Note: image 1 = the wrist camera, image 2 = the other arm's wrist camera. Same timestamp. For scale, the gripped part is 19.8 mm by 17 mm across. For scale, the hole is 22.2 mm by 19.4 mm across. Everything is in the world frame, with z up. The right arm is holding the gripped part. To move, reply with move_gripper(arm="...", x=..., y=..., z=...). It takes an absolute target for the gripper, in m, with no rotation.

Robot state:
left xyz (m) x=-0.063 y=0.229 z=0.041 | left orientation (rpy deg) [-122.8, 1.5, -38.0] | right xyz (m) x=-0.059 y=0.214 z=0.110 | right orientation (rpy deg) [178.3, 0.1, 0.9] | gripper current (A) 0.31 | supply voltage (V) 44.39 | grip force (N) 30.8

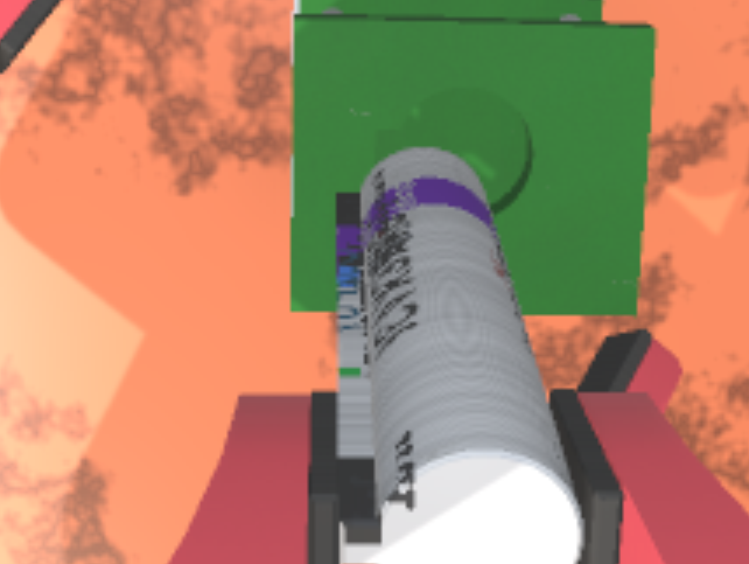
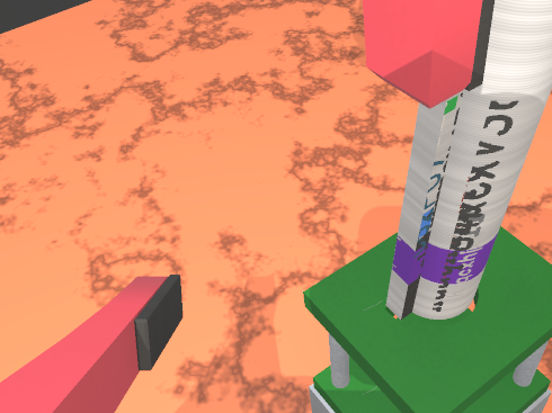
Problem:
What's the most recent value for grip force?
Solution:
30.8 N
